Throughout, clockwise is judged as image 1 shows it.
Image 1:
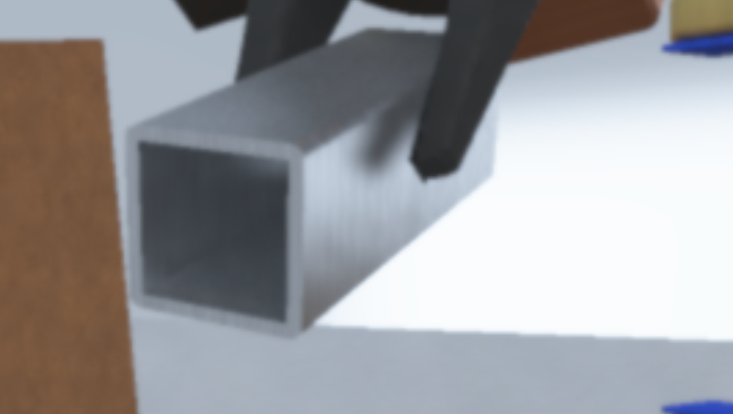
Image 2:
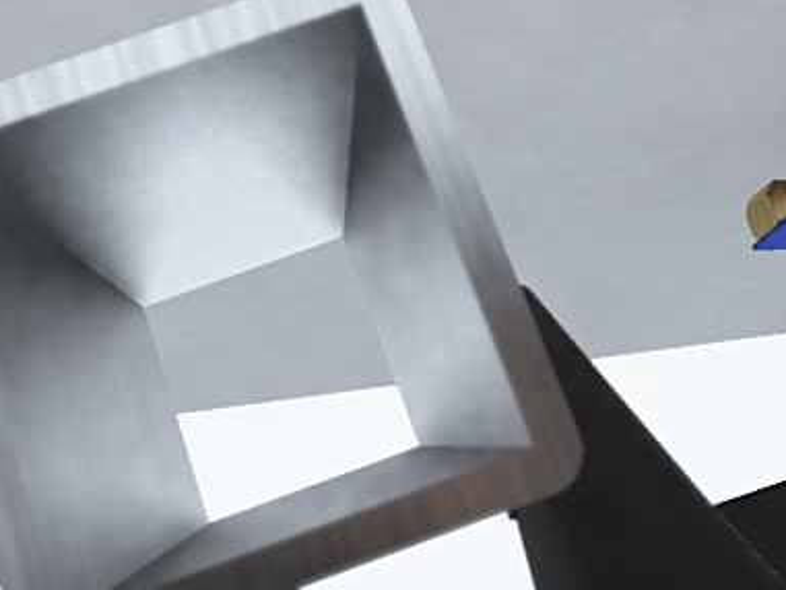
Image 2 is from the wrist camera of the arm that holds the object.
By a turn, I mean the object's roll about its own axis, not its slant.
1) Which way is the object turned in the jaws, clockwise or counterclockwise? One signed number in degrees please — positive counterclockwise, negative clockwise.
-19
